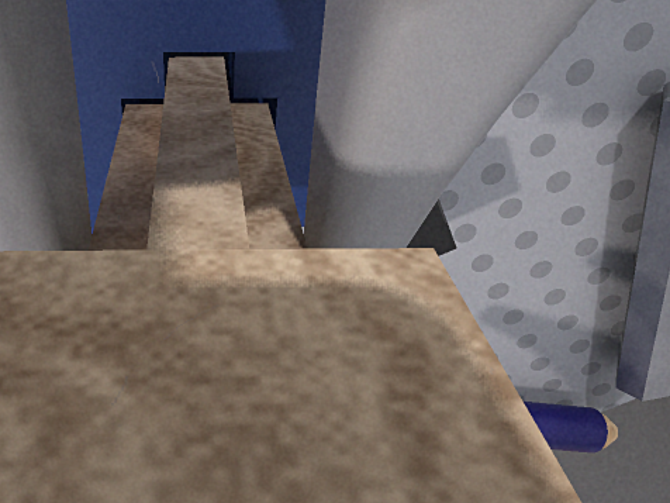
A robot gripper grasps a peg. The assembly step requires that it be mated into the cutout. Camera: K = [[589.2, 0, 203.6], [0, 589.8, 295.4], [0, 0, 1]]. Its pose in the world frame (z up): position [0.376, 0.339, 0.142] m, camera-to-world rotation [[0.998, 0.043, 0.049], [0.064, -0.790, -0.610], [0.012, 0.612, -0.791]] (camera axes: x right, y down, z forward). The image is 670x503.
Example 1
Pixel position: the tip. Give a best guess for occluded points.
(197, 129)
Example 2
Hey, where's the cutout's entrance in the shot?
(199, 131)
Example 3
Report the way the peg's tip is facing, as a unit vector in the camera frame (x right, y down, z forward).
[-0.01, -0.61, 0.79]
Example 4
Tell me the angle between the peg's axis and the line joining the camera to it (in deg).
22
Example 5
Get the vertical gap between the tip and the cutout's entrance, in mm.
1.8
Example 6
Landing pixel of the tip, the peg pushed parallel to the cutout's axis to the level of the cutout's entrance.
(197, 125)
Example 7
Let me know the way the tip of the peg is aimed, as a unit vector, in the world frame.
[0.00, 0.00, -1.00]
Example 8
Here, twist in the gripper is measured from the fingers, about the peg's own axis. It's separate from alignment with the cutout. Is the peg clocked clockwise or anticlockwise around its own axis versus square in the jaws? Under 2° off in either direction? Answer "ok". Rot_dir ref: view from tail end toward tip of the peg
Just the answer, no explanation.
ok
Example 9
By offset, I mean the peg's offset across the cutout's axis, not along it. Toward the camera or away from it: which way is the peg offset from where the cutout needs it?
Toward
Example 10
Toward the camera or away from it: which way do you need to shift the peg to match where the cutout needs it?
Away
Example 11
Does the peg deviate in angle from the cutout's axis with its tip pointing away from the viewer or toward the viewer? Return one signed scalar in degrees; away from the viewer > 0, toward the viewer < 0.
0
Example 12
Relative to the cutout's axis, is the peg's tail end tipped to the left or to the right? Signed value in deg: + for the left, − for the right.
0
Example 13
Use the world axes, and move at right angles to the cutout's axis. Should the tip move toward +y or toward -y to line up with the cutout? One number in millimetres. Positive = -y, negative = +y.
+1.1
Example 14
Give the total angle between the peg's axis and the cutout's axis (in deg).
0
